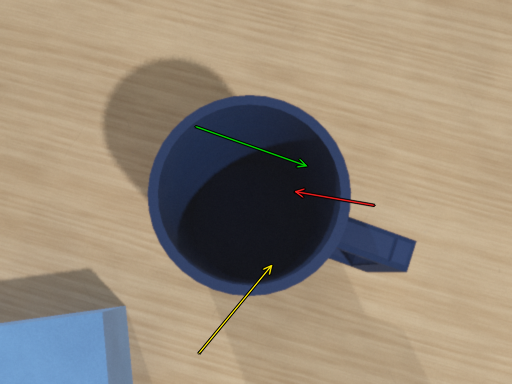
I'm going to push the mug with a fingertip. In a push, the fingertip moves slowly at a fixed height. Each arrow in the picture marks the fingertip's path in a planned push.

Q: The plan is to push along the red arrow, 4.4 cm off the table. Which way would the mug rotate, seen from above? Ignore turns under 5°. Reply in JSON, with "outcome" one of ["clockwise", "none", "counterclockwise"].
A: {"outcome": "counterclockwise"}
